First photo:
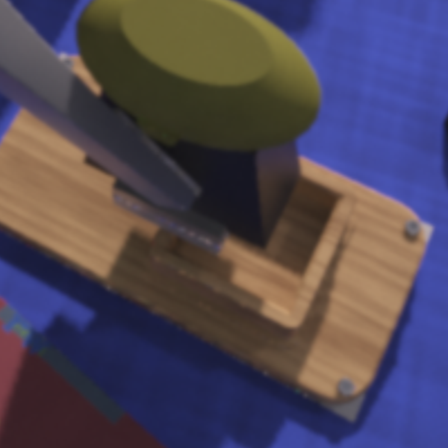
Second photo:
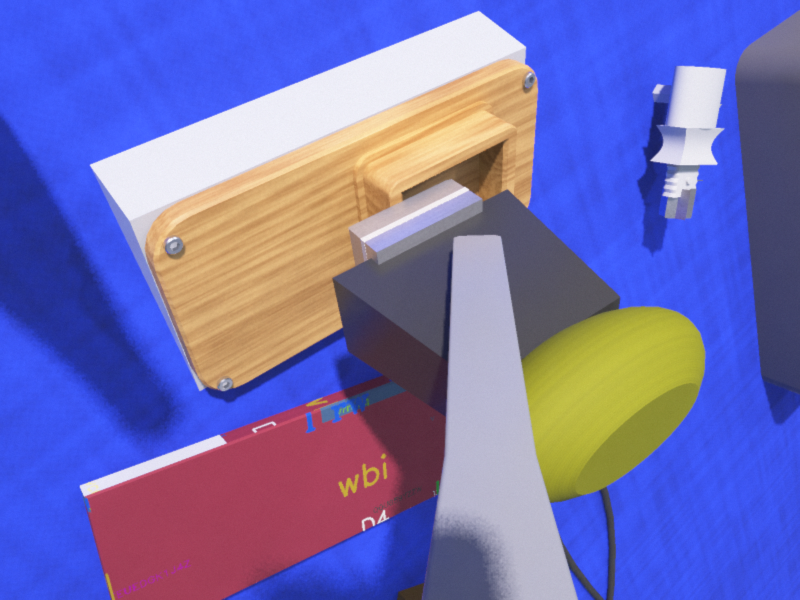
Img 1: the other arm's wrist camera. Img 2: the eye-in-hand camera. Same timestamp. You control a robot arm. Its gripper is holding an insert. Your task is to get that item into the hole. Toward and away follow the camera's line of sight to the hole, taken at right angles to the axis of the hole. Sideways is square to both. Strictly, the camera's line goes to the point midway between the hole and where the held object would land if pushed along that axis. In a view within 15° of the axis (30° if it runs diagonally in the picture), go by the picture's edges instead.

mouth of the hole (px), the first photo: [254, 222]
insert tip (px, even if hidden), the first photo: [190, 183]
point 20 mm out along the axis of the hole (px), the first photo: [260, 197]
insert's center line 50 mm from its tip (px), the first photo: [193, 98]
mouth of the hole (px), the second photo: [458, 220]
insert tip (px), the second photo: [404, 249]
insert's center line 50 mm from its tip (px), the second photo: [536, 356]
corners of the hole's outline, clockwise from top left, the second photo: [404, 193], [505, 142], [502, 242], [412, 294]
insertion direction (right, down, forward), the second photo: [-0.61, -0.52, 0.60]
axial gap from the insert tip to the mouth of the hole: 1.3 mm
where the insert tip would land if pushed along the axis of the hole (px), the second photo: [401, 247]
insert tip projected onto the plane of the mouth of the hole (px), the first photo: [190, 185]
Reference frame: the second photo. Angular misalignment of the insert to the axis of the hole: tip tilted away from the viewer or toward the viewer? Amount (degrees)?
away, 3 degrees
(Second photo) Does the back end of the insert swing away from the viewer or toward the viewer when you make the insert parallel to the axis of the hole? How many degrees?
away, 3 degrees
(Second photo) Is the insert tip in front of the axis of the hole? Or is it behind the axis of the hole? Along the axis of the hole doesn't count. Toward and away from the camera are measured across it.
in front
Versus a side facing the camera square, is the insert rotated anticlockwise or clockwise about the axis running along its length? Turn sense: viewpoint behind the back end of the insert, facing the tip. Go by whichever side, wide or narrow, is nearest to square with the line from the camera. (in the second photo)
clockwise
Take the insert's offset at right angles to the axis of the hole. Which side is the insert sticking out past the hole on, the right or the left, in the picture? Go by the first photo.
left
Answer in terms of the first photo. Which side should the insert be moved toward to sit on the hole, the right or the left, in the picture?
right
